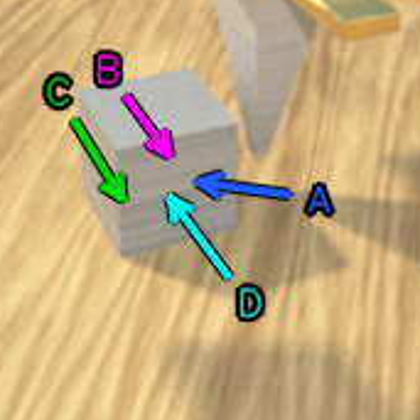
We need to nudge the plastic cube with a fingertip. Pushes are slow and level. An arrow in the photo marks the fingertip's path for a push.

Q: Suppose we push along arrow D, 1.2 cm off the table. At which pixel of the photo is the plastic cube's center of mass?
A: (156, 159)

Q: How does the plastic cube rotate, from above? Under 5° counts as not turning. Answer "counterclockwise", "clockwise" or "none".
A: none
